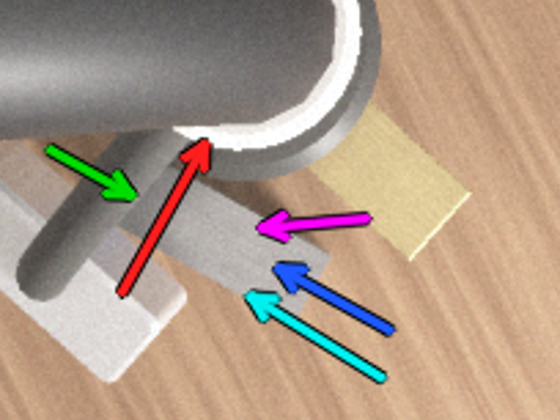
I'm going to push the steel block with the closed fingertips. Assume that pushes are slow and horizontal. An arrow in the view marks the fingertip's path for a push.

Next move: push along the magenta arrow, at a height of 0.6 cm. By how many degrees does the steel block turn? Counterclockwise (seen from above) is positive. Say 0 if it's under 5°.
-13
